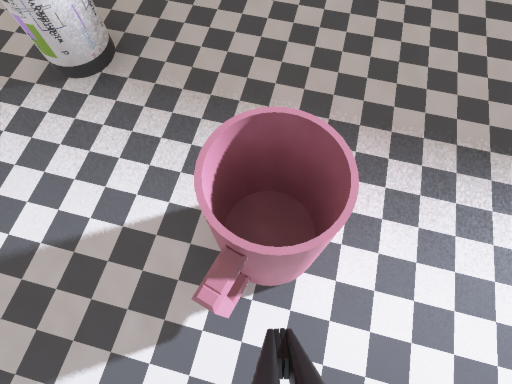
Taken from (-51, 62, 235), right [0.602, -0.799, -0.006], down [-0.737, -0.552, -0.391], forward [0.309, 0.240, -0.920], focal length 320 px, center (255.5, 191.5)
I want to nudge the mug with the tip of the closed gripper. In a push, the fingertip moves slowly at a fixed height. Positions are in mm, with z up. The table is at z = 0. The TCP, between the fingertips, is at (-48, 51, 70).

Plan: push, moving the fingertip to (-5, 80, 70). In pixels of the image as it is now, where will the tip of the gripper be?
(282, 230)

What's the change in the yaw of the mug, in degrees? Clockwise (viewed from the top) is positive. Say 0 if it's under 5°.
-7

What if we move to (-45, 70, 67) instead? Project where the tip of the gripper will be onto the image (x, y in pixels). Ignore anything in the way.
(251, 305)
